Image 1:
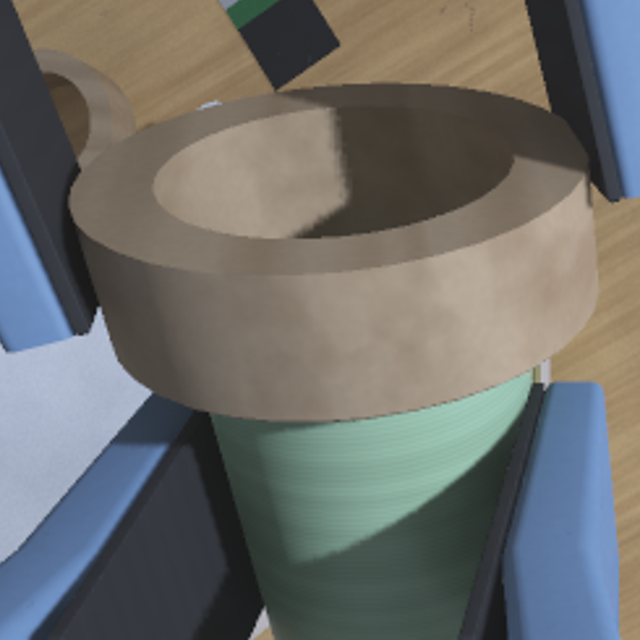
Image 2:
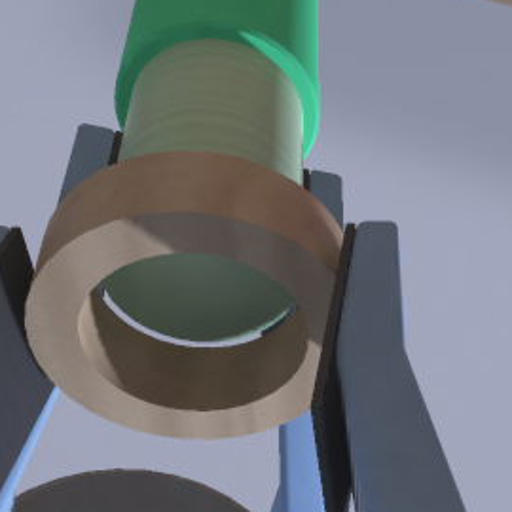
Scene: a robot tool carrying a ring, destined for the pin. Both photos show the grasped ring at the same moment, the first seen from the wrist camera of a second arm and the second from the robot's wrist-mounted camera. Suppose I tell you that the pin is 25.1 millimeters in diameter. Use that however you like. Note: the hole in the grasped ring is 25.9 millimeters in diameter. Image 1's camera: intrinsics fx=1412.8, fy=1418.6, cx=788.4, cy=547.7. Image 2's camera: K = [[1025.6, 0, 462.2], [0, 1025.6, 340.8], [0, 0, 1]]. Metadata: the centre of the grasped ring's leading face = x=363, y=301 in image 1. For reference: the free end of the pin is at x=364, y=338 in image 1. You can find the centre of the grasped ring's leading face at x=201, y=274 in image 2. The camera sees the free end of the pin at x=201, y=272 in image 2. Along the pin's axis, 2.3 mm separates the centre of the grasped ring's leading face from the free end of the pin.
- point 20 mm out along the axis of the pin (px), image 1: x=313, y=84
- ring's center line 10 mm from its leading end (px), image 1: x=340, y=179
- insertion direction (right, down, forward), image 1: [0.00, 0.80, 0.60]
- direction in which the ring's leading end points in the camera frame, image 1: [-0.01, 0.80, 0.59]
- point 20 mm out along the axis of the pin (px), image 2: x=189, y=391
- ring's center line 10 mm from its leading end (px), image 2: x=196, y=331
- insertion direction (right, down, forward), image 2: [-0.11, -0.71, 0.69]
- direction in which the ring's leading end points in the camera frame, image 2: [-0.11, -0.71, 0.69]
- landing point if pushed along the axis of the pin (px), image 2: x=203, y=262
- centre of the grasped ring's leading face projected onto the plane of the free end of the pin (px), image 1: x=368, y=327
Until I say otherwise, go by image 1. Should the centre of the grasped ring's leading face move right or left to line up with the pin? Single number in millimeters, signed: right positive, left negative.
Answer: -0.5
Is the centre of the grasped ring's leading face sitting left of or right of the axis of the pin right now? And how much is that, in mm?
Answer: 0.5 mm right
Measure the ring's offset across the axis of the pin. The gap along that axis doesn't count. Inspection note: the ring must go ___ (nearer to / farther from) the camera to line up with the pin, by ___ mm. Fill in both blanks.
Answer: Nearer to, 1.7 mm
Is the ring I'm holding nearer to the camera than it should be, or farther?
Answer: It's farther than it should be.
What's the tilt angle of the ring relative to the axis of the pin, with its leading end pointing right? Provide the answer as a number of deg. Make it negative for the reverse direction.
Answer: 0
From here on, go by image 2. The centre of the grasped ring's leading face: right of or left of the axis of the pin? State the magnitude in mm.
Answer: 0.0 mm
